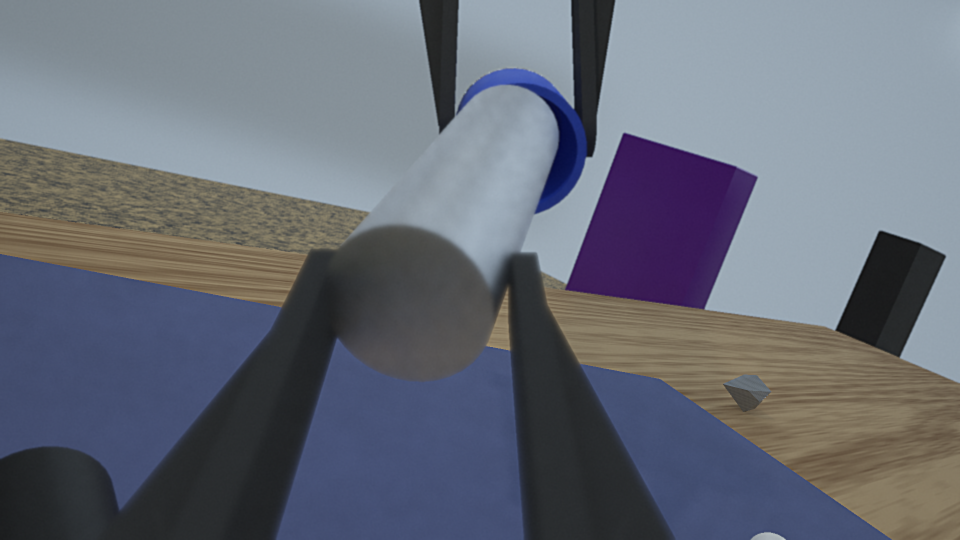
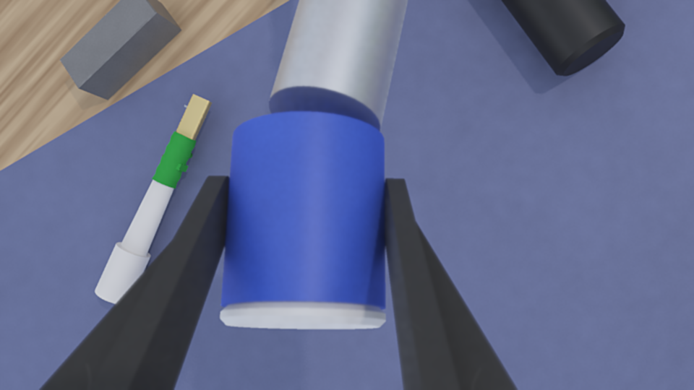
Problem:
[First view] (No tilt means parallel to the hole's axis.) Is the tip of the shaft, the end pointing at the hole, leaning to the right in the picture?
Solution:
Yes

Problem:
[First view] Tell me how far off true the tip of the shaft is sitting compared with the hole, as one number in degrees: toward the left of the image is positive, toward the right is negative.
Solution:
-12°

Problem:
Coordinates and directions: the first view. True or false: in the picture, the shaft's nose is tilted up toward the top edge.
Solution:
True

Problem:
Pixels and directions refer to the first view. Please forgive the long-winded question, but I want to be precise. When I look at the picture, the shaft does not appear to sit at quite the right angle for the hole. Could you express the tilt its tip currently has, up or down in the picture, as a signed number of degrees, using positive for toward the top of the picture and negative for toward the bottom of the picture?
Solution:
+5°

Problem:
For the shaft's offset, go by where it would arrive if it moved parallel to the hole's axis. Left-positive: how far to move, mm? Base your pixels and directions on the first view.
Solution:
-3 mm

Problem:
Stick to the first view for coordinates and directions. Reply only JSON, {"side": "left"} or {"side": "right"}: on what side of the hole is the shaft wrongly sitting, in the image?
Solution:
{"side": "left"}

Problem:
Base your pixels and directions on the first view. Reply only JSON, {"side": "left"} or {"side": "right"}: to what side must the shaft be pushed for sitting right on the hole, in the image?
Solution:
{"side": "right"}

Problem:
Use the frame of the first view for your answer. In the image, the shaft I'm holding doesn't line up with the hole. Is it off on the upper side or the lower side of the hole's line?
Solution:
upper
